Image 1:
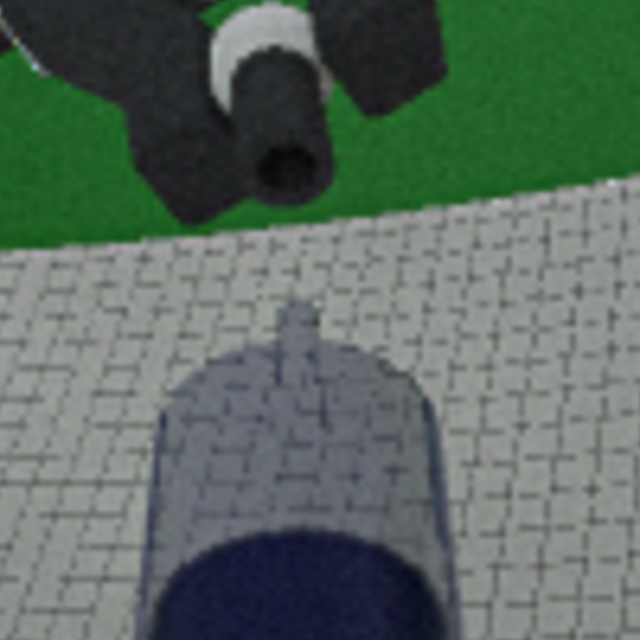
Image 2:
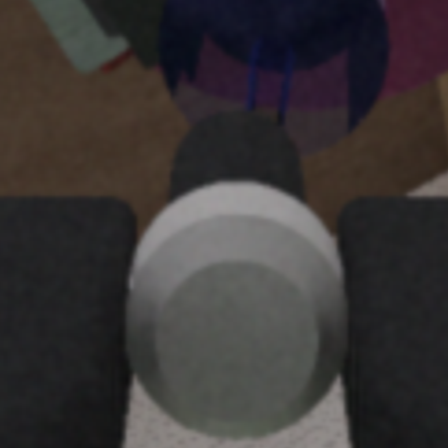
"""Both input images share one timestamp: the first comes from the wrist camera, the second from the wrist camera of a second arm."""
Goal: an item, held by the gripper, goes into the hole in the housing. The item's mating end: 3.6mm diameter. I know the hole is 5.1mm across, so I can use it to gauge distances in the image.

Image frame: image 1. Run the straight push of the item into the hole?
Not yet. Swing the item's back end 4° right, pivoting on its tip. Move the item 0.8 mm right and 3.0 mm to the near side. Then guide it straight in.
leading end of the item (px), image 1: (297, 313)
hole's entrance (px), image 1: (286, 168)
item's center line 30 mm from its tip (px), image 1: (298, 554)
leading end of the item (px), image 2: (264, 122)
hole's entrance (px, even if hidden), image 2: (236, 175)
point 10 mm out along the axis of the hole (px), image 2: (236, 126)
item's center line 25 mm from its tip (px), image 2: (276, 22)
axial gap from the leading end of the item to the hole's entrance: 18.3 mm
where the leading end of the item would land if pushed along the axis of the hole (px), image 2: (269, 211)
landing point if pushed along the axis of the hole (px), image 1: (281, 198)
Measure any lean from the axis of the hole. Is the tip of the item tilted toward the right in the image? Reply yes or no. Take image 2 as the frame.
no
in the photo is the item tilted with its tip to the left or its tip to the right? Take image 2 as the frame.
left
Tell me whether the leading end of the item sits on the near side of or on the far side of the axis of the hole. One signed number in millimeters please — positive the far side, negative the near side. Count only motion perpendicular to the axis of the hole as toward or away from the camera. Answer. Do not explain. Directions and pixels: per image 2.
+2.3
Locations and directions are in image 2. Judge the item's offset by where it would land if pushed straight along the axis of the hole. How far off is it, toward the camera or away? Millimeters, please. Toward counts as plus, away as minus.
-2.3 mm
